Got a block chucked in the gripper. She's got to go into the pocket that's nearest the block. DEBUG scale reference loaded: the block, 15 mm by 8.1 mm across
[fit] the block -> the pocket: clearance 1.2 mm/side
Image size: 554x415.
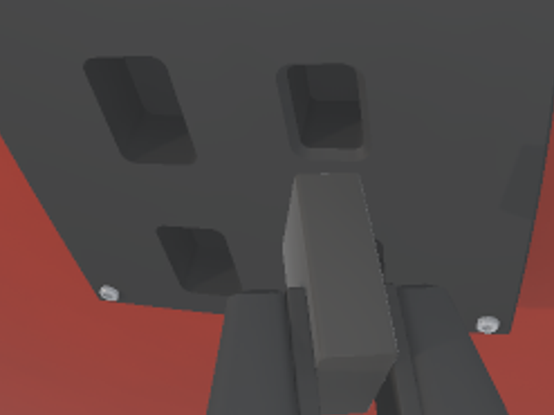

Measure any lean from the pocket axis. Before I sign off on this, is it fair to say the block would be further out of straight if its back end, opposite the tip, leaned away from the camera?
No
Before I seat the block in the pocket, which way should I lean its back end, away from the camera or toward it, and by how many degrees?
Away from the camera, by 3 degrees.
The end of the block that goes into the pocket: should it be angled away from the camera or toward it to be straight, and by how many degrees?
Toward the camera, 3°
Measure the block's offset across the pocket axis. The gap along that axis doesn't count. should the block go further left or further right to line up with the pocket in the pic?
further left
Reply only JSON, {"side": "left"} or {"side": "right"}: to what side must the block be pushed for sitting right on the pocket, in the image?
{"side": "left"}
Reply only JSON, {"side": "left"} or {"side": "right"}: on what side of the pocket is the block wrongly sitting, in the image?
{"side": "right"}
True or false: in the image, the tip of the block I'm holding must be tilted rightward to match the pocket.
True
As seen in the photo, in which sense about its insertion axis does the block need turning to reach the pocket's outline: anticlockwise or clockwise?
anticlockwise
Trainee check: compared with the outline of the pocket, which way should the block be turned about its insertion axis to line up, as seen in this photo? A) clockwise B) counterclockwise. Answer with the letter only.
B
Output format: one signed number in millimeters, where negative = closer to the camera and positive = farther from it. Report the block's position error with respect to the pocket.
-3.2
